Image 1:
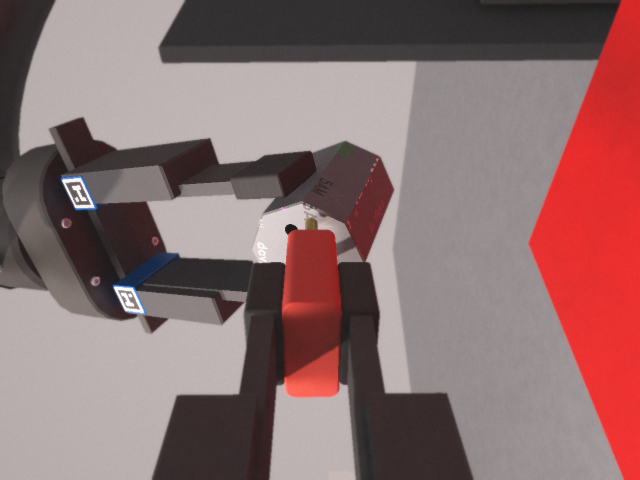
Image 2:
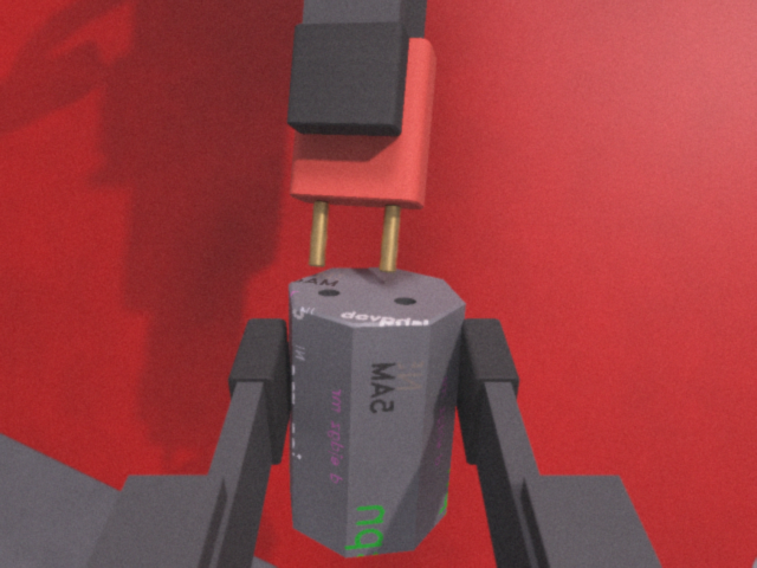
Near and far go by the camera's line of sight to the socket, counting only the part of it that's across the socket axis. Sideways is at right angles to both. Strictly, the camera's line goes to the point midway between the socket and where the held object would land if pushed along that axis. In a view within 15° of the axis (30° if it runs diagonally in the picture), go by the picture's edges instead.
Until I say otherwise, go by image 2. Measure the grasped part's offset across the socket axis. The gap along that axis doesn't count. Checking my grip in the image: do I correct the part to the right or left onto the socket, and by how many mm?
Right, 4 mm
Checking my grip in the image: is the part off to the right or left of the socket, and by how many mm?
Left, 4 mm
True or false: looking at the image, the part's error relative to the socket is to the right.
False
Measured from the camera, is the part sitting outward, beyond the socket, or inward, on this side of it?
Outward
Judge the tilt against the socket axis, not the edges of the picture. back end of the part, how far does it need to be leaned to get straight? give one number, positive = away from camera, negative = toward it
-18°
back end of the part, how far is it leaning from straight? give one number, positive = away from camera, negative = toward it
+18°
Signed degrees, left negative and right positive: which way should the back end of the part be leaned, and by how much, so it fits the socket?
-3°
